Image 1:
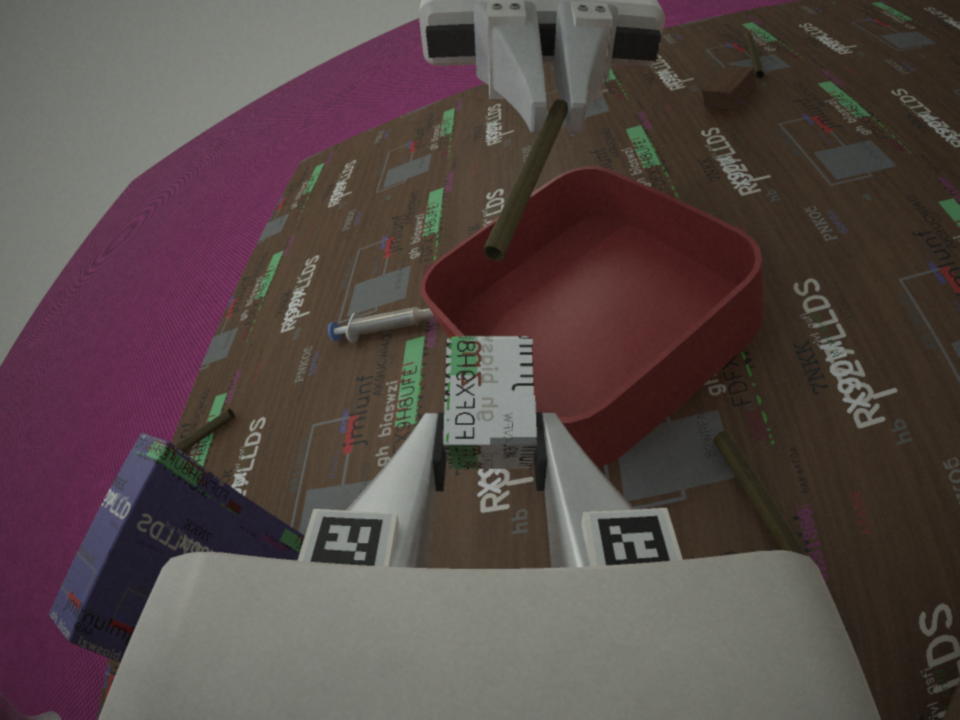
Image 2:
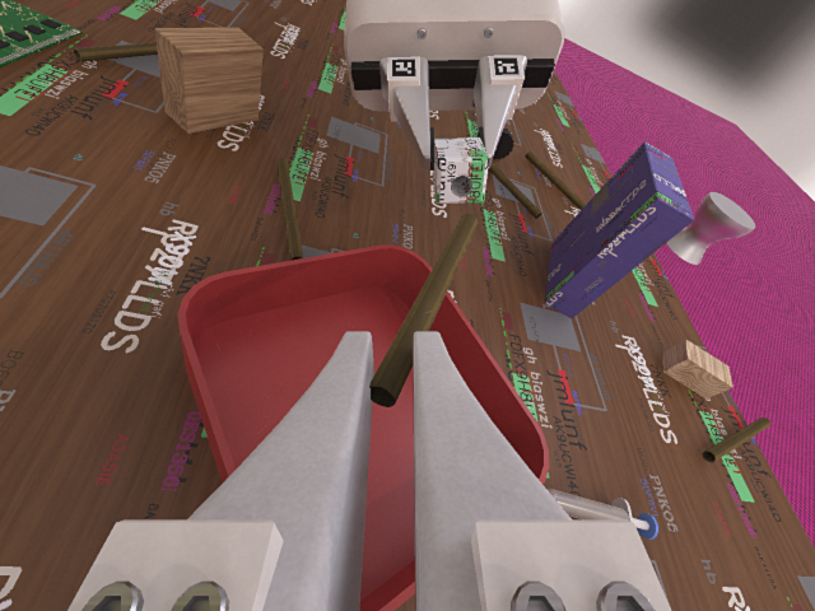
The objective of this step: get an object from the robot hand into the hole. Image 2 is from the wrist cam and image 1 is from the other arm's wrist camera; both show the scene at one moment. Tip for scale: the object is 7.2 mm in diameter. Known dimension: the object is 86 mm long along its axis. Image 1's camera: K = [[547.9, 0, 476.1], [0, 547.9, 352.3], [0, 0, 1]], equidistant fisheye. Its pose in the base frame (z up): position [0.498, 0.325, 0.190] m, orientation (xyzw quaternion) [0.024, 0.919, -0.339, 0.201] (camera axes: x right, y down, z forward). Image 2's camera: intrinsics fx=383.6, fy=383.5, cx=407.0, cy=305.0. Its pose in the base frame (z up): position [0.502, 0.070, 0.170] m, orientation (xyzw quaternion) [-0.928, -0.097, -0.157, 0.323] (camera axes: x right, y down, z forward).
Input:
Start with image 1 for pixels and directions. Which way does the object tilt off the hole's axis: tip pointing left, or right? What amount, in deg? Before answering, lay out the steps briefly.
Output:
Tip at (493, 253)
50 mm back along its center line: (537, 157)
If it were straight, that would be at (491, 151)
The difference has a component of 45.2 px right
At about 2.65 px/mm, that's 45.2 / 2.65 = 17.1 mm
Its back end leans asin(17.1 / 50) = 20° that way, so its tip points left
Final answer: 20° left
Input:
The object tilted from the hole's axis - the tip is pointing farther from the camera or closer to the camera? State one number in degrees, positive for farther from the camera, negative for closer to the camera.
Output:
-1
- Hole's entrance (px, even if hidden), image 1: (490, 355)
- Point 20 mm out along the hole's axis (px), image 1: (489, 297)
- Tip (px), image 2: (468, 222)
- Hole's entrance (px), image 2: (461, 186)
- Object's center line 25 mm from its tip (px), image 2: (451, 255)
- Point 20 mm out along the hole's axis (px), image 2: (466, 205)
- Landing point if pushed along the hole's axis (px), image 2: (458, 185)
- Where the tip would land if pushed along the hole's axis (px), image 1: (494, 354)
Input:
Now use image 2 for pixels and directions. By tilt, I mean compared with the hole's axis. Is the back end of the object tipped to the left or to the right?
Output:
left
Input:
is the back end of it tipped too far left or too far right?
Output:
left
